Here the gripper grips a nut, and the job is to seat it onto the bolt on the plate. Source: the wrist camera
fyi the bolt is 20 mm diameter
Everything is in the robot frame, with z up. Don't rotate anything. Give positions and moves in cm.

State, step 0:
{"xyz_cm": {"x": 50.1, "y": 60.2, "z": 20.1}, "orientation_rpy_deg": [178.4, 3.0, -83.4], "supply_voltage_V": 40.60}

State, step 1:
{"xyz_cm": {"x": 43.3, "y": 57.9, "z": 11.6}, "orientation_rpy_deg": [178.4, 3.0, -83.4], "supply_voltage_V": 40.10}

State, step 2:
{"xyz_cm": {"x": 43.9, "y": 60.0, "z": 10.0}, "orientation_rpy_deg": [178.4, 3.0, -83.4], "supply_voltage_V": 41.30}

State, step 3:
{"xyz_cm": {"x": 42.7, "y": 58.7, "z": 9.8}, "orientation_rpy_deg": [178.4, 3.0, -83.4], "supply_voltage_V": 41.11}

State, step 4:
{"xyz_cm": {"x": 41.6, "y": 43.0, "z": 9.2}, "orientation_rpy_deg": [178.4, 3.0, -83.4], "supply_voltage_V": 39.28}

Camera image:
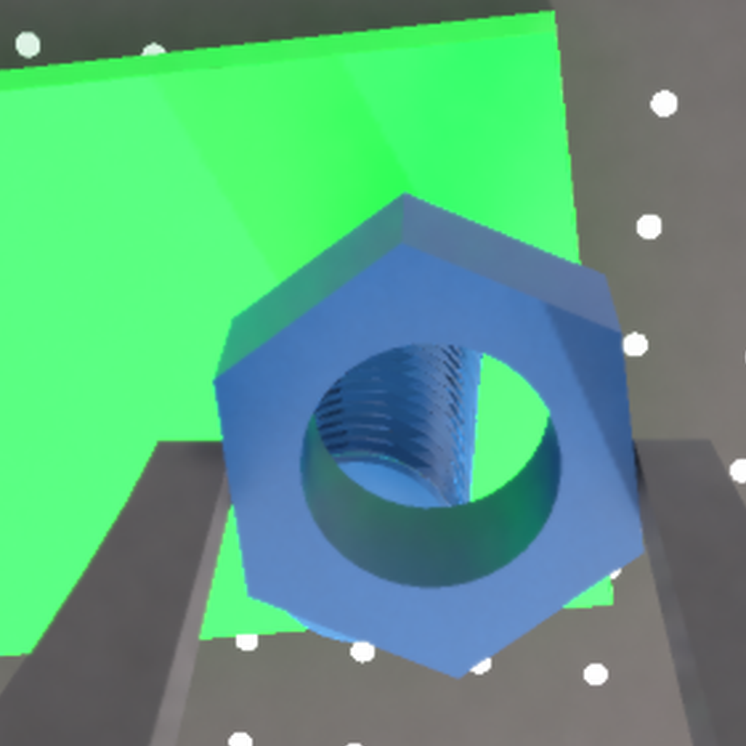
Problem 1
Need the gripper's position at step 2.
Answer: {"x": 43.9, "y": 60.0, "z": 10.0}

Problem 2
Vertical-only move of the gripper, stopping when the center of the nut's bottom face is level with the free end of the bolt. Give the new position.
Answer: {"x": 41.6, "y": 43.0, "z": 8.5}
